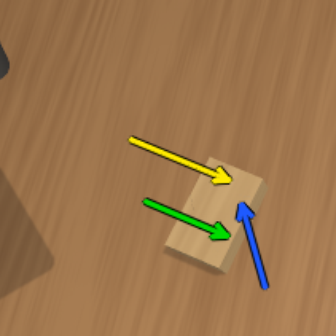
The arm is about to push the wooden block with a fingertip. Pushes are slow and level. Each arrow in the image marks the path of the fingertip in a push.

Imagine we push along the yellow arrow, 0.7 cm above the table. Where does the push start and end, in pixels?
From (131, 139) to (228, 180)

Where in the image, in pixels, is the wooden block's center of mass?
(218, 215)

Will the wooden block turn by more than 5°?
Yes.
